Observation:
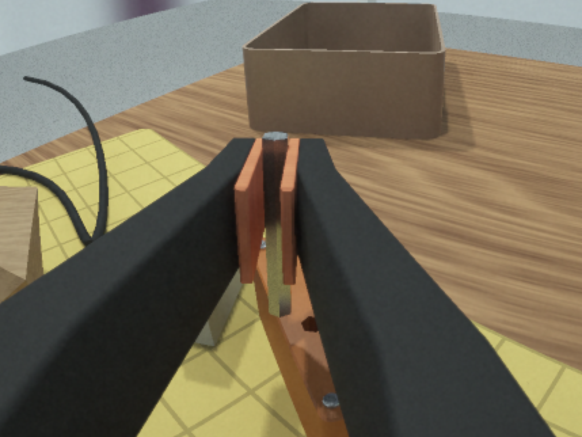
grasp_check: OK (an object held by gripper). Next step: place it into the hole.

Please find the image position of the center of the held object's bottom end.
(280, 311)
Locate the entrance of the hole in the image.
(312, 324)
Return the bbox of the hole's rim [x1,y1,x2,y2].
[301, 316, 324, 332]
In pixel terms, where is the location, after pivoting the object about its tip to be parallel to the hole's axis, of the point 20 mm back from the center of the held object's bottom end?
(274, 254)
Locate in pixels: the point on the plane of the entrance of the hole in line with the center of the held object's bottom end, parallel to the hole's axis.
(283, 337)
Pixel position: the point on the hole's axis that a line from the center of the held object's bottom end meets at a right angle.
(310, 297)
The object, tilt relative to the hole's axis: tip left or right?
Left
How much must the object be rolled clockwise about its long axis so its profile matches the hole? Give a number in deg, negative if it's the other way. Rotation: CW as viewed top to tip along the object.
-19
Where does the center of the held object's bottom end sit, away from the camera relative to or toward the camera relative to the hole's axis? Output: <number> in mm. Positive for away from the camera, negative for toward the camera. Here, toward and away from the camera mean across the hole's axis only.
-4
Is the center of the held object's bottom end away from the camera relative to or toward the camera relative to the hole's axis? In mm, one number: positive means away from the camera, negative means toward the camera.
-4
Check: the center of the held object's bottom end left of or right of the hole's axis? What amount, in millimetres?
8 mm left
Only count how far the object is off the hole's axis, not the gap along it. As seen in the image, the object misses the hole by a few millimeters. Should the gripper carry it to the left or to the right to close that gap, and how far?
To the right, 8 mm
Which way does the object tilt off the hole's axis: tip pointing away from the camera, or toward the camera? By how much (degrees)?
10° toward
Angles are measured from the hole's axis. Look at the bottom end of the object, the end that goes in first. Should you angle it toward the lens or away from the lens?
away
